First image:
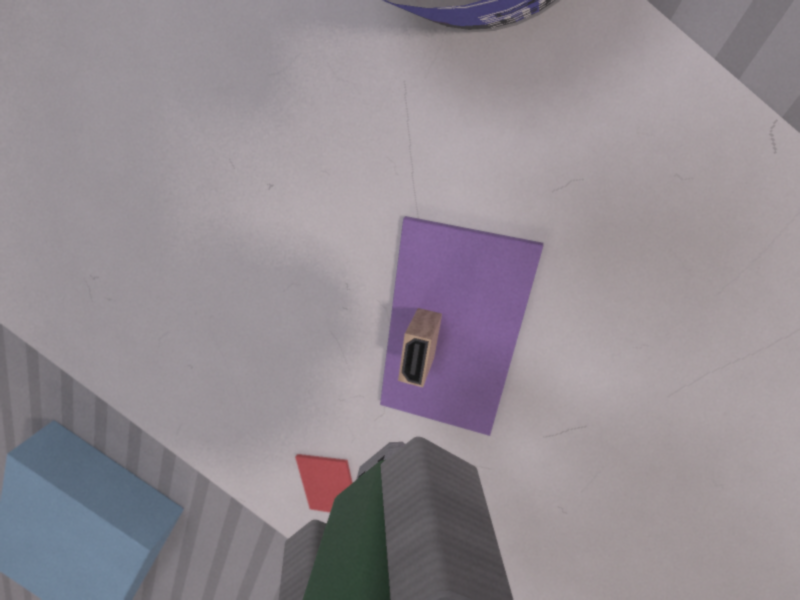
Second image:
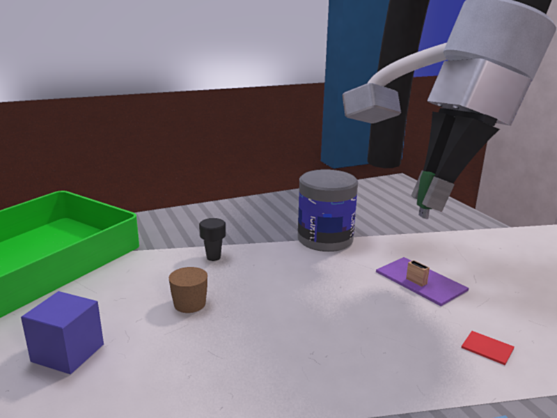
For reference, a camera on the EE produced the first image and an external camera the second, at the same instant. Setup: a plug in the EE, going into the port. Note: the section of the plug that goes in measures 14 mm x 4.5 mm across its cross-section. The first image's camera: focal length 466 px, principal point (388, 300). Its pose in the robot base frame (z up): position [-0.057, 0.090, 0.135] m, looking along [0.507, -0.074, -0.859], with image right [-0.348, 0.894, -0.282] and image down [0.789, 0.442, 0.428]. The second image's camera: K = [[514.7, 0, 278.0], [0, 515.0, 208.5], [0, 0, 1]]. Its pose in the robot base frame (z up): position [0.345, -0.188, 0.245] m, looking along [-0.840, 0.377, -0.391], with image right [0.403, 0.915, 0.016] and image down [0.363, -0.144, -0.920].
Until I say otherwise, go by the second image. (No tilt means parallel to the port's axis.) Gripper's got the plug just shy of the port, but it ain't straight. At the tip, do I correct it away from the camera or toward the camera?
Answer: Away
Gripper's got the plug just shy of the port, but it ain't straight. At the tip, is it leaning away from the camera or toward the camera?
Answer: Toward
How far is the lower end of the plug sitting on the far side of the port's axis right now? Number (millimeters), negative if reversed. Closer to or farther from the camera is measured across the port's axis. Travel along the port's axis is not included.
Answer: 5.4
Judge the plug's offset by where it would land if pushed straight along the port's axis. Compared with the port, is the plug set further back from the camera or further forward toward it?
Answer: Further back
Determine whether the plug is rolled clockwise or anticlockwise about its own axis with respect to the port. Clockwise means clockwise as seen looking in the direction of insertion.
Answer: clockwise
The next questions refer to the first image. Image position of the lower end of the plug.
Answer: (382, 460)
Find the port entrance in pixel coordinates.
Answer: (414, 361)
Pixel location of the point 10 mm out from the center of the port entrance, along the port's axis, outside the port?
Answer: (405, 380)
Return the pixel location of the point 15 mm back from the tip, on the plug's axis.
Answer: (370, 516)
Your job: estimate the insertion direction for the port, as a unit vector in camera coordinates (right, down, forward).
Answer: [0.28, -0.43, 0.86]
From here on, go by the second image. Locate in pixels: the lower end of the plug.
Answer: (422, 216)
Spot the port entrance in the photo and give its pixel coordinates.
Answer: (418, 264)
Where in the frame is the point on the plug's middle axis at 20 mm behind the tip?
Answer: (426, 194)
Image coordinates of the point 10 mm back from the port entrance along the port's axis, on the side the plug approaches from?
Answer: (420, 255)
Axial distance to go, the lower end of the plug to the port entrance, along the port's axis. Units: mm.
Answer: 44.7 mm
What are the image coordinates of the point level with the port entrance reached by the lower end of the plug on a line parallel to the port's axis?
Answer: (416, 261)
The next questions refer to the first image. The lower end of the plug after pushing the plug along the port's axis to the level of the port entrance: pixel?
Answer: (426, 350)
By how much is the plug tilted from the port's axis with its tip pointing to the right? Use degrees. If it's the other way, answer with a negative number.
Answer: -7
